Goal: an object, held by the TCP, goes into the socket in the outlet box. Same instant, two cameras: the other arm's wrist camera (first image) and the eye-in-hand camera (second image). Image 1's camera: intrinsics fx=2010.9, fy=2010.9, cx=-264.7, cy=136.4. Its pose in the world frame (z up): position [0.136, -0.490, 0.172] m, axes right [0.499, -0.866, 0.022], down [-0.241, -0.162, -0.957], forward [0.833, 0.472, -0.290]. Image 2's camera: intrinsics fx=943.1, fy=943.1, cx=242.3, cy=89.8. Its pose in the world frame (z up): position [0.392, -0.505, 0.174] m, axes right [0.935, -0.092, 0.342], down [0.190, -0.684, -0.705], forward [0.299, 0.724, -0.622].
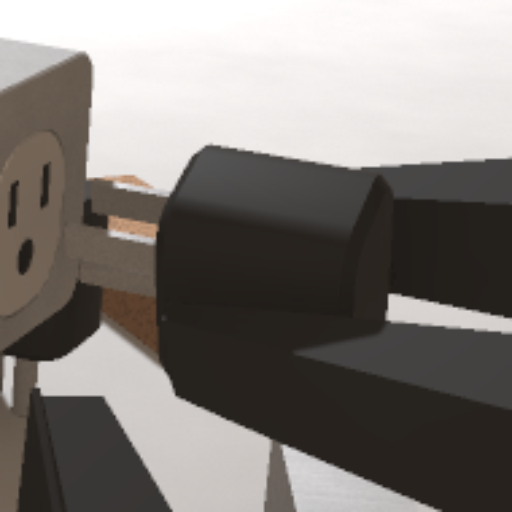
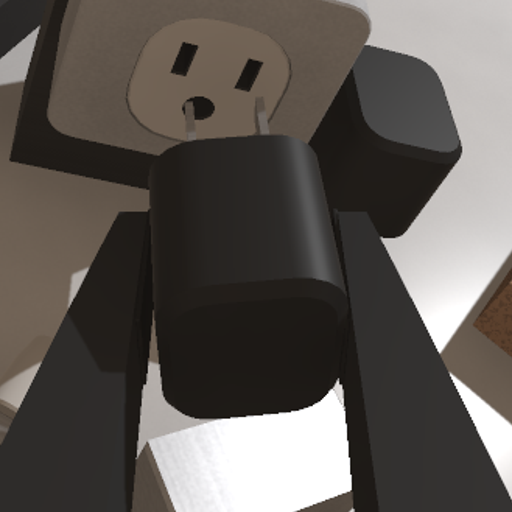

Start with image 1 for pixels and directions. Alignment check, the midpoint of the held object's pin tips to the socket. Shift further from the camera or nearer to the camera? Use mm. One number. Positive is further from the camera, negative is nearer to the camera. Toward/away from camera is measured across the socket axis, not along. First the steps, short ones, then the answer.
Image 1: leading end at (79,240), socket at (27,223)
Image 2: leading end at (224,129), socket at (208,86)
Let g be the gap along the axis, d the offset away from image 1's camera, and s the offset downward in image 1
s ≈ 0.9 mm
In image 1 it looks 9.1 mm out along the axis: 0.92 g + 0.38 d = 9.1
In image 2 it looks 2.8 mm across the axis (right is positive): 0.77 d - 0.64 s = 2.8
Solving: g = 8.1 mm, d = 4.4 mm
=> -4.4
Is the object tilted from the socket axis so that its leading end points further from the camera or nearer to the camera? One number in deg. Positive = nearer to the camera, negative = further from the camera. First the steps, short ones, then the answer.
Leading end at (79,240)
30 mm back along its center line: (256,275)
If it were straight, that would be at (252,278)
The difference has a component of 3.4 px further from the camera
At about 1.79 px/mm, that's 3.4 / 1.79 = 1.9 mm
Its rear end leans asin(1.9 / 30) = 4° that way, so its leading end points nearer to the camera
=> 4
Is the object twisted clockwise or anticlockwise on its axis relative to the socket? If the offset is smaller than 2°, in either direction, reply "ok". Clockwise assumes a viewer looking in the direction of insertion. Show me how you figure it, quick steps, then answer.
Across its leading end, its midline runs from (77,202) to (82,278)
Matched to the socket, that would run from (83,194) to (76,286)
So it's rolled about 20° anticlockwise
=> anticlockwise
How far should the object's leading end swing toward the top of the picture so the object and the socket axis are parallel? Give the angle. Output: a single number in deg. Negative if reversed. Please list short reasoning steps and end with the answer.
Leading end at (79,240)
30 mm back along its center line: (256,275)
If it were straight, that would be at (252,278)
The difference has a component of 3.8 px toward the top of the picture
At about 6.19 px/mm, that's 3.8 / 6.19 = 0.6 mm
Its rear end leans asin(0.6 / 30) = 1° that way, so its leading end points toward the bottom of the picture
=> 1
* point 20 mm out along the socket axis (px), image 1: (139,248)
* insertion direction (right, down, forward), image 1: [-0.84, -0.18, 0.52]
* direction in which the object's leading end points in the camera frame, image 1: [-0.87, -0.16, 0.46]
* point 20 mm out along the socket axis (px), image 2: (209,163)
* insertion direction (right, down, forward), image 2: [-0.04, -0.67, 0.74]
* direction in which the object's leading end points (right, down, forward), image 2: [-0.10, -0.69, 0.72]
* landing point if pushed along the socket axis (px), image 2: (223,100)
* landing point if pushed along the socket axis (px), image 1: (36,231)
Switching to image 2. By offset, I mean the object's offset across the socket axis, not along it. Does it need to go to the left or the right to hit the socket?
left
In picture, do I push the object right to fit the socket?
No
